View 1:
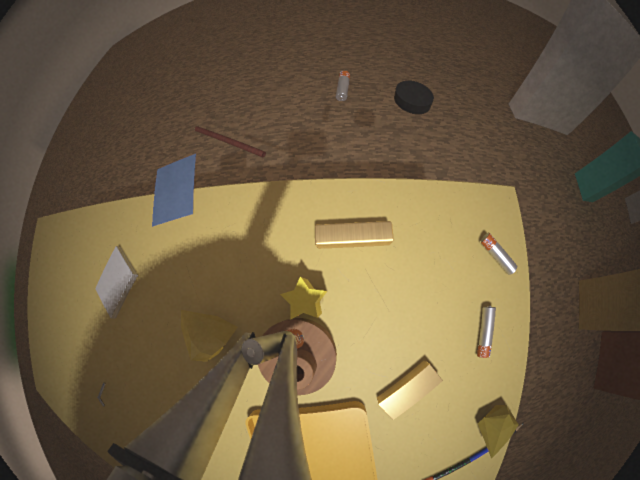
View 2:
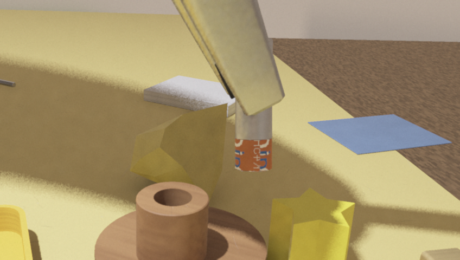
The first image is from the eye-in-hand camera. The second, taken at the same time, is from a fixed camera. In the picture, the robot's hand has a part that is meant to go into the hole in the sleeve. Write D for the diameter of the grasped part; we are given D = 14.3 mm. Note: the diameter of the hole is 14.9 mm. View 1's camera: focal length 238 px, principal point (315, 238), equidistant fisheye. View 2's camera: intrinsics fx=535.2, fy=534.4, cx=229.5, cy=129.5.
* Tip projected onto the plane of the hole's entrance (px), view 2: (251, 196)
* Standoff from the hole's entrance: 12 mm
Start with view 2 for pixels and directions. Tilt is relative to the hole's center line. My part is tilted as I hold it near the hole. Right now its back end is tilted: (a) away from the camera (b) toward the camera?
a
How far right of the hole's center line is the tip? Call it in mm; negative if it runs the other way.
31
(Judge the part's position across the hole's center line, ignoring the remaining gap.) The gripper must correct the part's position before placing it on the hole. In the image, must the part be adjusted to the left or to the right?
To the left
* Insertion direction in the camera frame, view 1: [0.12, 0.23, 0.97]
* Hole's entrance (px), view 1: (294, 373)
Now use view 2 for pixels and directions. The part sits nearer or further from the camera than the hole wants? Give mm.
Further, 4 mm.
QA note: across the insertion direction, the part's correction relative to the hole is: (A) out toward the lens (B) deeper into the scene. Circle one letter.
A
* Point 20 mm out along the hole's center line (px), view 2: (174, 149)
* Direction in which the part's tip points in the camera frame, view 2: [0.00, 1.00, 0.09]
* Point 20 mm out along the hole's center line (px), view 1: (289, 382)
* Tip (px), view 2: (253, 168)
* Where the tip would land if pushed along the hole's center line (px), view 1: (298, 335)
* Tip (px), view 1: (295, 338)
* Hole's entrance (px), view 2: (172, 197)
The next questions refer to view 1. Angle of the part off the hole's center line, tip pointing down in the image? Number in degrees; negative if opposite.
0.1
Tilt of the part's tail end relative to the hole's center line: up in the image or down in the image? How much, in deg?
Up, 0.1 degrees
